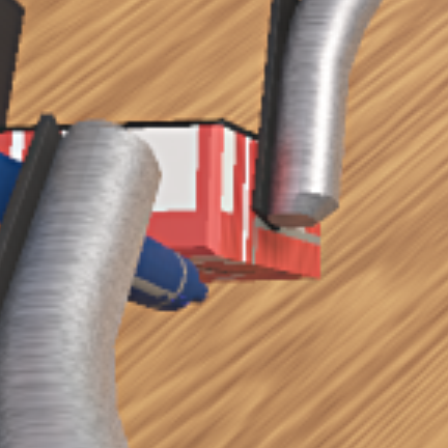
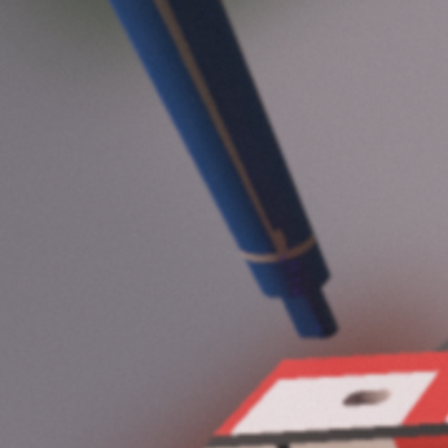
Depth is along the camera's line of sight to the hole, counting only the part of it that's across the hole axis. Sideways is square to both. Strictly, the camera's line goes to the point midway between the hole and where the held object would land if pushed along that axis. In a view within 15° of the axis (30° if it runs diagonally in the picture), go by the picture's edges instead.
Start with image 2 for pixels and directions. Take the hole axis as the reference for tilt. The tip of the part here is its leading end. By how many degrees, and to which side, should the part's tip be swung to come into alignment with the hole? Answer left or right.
2 degrees, left

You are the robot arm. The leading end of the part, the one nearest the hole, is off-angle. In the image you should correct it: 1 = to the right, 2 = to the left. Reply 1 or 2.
2

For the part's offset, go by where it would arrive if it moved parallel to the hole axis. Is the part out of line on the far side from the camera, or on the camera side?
On the far side from the camera, 15.4 mm.

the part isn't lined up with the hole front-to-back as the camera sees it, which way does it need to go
forward, toward the camera

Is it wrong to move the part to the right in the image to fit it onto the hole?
No

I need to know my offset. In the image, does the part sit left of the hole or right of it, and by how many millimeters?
Left of it, 1.6 mm

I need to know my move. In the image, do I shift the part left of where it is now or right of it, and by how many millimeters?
Right of it, 1.6 mm

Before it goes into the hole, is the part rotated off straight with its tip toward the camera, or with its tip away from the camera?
It's rotated with its tip away from the camera.

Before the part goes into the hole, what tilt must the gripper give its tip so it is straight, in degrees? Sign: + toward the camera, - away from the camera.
+6°

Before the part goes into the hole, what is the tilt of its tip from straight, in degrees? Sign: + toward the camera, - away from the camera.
-6°
